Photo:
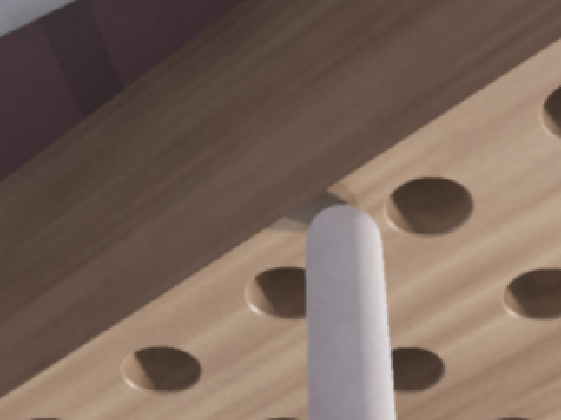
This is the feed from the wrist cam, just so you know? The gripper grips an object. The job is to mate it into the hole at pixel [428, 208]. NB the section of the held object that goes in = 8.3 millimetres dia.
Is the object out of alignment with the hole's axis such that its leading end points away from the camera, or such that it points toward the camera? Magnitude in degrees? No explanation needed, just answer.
0 degrees

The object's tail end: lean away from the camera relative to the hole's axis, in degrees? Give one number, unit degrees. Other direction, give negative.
0

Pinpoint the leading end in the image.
(341,214)

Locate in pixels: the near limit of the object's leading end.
(340,203)

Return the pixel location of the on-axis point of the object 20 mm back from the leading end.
(349,371)

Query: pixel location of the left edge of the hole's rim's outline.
(385,211)

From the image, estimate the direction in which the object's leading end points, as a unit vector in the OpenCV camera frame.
[-0.02, -0.59, 0.81]

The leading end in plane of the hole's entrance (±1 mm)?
Yes

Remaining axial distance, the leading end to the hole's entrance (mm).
0.2 mm

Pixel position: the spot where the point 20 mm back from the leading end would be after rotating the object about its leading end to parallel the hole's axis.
(350,371)

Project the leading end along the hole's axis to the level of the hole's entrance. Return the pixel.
(341,213)
